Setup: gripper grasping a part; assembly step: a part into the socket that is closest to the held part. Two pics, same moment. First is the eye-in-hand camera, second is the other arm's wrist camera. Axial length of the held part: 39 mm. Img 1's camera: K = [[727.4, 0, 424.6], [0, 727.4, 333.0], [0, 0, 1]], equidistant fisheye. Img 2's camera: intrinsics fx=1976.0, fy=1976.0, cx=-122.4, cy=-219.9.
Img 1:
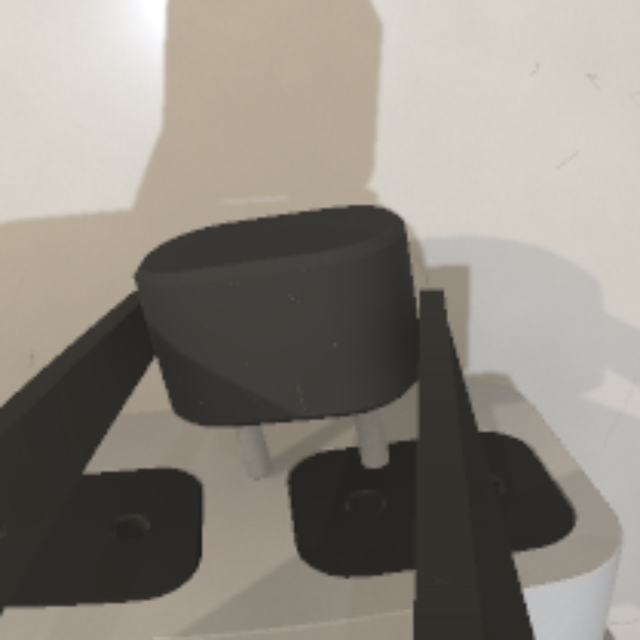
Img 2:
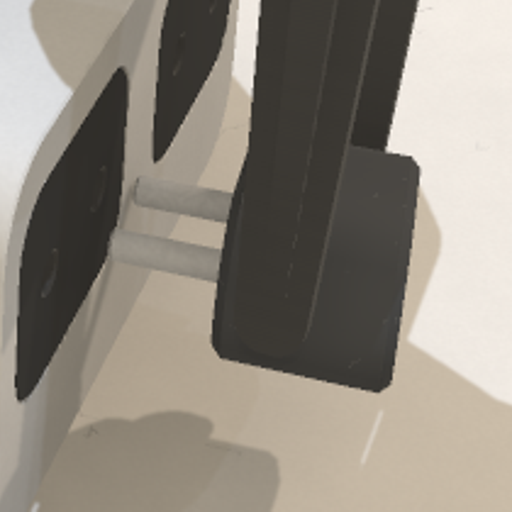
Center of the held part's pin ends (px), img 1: (317, 468)
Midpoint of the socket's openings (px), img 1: (426, 493)
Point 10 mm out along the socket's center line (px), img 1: (426, 438)
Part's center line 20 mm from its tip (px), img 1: (291, 356)
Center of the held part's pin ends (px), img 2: (123, 215)
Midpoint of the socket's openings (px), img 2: (75, 230)
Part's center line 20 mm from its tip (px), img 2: (267, 244)
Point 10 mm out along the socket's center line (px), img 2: (148, 251)
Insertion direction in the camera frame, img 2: [-0.91, -0.18, 0.38]
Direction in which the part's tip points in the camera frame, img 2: [-0.95, -0.14, 0.28]
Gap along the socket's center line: 1.7 mm
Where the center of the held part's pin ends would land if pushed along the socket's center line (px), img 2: (111, 212)
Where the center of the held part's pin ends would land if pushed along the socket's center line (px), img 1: (318, 477)

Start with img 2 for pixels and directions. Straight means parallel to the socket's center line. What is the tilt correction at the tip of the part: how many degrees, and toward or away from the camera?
6° away from the camera

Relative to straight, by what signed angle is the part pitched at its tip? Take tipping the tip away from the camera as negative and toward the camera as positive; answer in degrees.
+6°

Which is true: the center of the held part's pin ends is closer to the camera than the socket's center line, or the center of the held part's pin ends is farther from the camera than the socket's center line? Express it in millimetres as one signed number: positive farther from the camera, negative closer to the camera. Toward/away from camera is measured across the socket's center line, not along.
17.5

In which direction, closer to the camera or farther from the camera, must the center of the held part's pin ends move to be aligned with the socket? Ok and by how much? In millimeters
17.5 mm closer

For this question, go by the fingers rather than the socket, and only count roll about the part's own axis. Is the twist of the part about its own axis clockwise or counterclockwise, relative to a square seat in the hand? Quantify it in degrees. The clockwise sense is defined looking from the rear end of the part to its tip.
0 degrees

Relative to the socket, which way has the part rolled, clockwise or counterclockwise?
Clockwise

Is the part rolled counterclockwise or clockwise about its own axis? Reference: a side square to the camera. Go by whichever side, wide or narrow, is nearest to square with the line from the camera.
Counterclockwise
